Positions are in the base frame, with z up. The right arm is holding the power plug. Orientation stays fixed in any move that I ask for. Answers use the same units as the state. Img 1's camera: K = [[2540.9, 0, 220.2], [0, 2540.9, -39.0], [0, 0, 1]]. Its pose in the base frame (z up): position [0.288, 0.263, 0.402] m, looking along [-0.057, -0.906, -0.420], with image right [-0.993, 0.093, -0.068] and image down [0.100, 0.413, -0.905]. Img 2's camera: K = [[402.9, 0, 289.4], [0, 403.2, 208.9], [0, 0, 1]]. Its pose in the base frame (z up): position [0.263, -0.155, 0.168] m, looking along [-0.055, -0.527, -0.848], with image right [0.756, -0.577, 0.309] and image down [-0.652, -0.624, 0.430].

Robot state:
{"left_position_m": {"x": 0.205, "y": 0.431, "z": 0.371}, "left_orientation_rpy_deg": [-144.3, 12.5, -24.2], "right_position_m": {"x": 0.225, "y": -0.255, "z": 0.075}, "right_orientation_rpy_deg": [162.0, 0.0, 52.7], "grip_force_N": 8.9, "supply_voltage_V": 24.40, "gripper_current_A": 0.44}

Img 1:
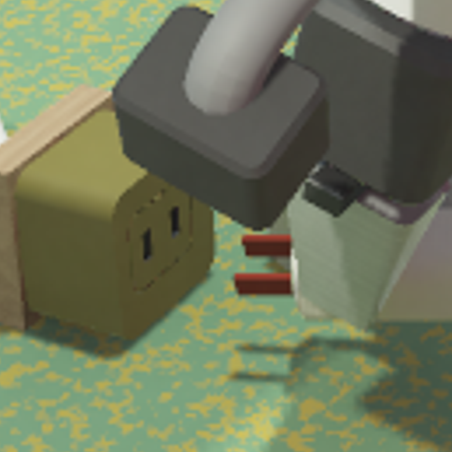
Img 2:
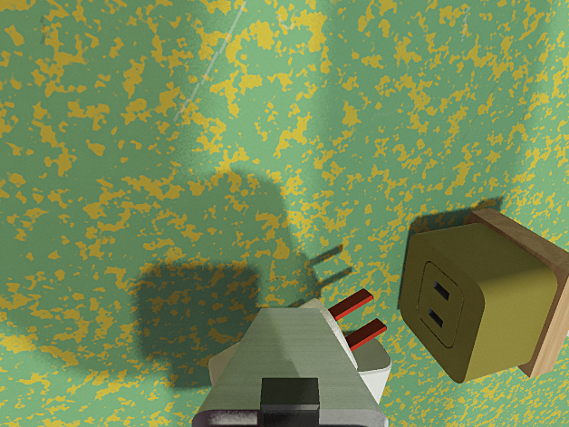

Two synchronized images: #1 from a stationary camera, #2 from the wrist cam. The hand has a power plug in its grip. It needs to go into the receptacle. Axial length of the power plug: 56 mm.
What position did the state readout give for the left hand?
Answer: {"x": 0.205, "y": 0.431, "z": 0.371}
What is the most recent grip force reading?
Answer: 8.9 N
